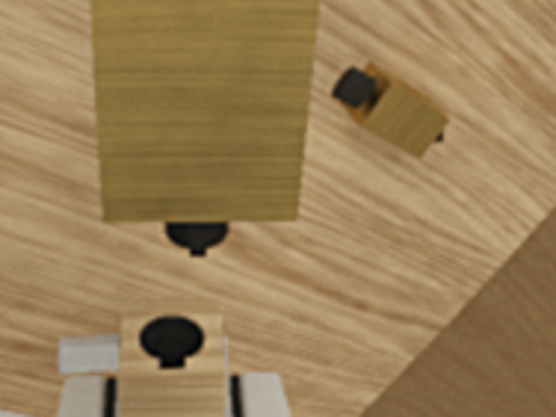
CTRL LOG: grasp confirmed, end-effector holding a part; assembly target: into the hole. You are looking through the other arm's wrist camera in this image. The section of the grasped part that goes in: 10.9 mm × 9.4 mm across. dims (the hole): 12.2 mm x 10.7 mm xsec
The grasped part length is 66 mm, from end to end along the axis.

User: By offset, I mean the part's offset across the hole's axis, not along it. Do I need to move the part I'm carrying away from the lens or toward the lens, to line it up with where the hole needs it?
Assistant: I need to move it away from the lens.
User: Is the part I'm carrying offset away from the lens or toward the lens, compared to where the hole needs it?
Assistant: It's offset toward the lens.
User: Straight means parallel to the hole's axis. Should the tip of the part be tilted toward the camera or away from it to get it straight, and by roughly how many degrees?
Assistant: Away from the camera, 2°
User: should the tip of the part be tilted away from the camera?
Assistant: yes
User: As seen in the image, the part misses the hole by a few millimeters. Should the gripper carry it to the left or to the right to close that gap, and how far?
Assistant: To the left, 3.8 mm
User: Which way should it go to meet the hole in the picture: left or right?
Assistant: Left
